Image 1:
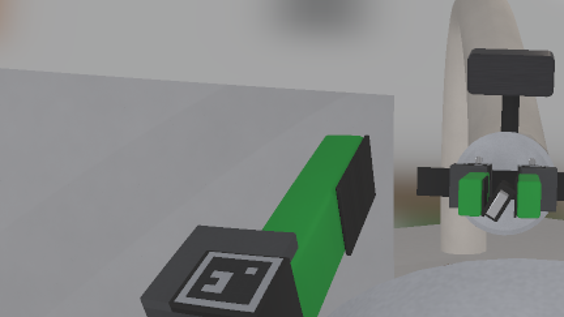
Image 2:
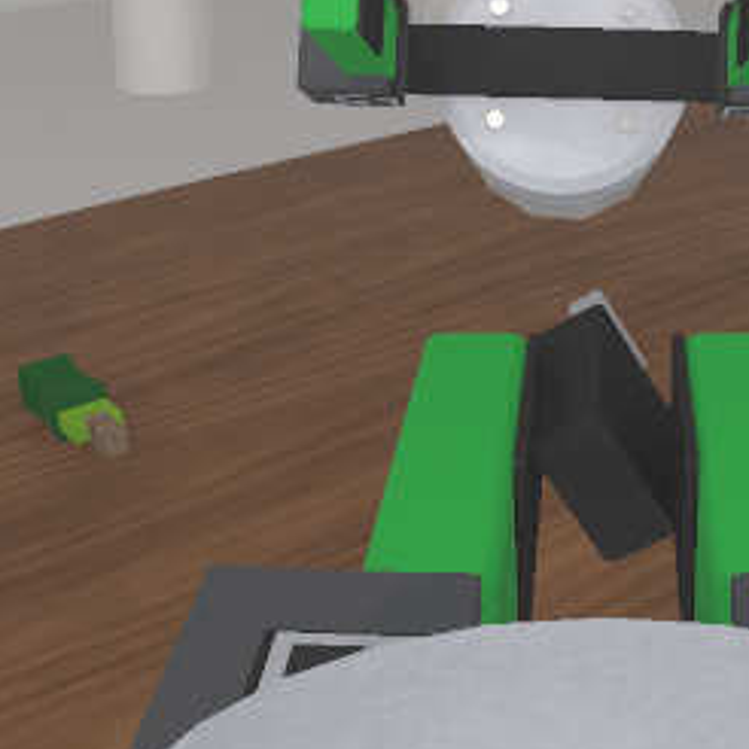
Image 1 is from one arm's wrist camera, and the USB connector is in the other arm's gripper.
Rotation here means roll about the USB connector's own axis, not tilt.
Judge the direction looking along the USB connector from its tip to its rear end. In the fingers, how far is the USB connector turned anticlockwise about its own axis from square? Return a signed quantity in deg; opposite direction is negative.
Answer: -30
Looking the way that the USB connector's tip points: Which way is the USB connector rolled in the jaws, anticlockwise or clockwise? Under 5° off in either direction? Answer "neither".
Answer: anticlockwise
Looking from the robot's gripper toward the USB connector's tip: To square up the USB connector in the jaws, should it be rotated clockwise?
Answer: yes
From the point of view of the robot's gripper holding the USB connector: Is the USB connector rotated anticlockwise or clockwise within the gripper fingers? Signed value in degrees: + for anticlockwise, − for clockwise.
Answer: +30
